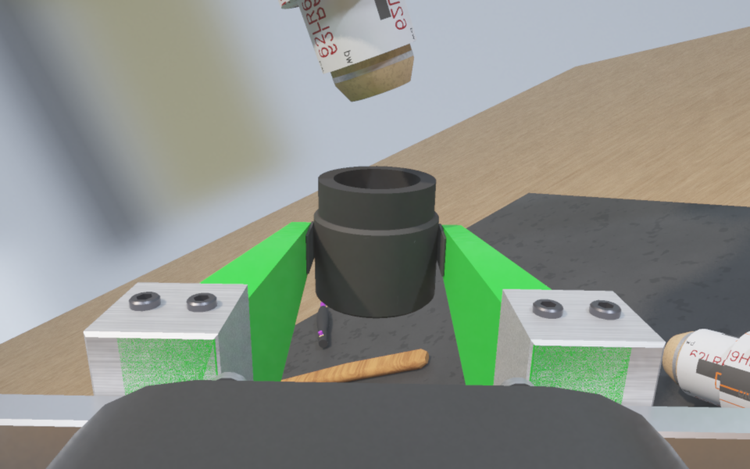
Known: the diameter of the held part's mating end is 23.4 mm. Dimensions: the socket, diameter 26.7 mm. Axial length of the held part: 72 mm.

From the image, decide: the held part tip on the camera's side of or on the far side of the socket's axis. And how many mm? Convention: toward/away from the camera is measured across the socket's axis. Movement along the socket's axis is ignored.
Camera's side, 3.6 mm
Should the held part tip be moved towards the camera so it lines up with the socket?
No
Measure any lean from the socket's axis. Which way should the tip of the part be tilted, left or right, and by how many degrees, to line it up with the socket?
Left, 20 degrees
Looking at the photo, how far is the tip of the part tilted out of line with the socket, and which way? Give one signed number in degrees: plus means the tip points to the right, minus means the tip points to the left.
20°
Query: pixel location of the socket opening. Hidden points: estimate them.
(377, 178)
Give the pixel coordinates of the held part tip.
(380, 91)
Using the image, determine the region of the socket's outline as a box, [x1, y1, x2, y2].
[333, 168, 420, 189]
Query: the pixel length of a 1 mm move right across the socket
3.3
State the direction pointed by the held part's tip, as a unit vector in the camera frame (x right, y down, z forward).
[0.32, 0.89, 0.32]
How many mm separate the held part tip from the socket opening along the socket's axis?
26.1 mm
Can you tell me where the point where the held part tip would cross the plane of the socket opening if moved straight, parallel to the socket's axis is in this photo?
(378, 181)
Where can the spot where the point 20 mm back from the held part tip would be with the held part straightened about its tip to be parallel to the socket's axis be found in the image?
(382, 14)
